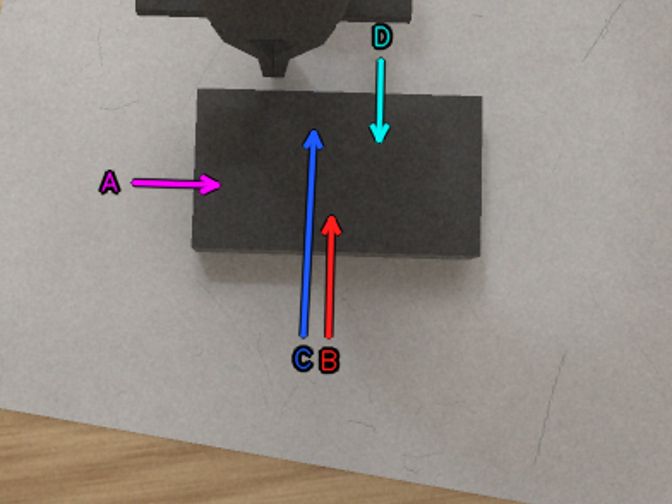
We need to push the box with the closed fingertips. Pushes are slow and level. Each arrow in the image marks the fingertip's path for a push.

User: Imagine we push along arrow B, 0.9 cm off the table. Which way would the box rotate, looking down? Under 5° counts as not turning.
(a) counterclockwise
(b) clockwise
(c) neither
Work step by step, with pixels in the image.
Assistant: The push goes from (328, 336) to (331, 218).
In the image, it goes mostly up.
The center of mass is at (336, 175).
The push's line passes through the center of mass.
Pushing up, through the center of mass, slides it with almost no turn.
Answer: c
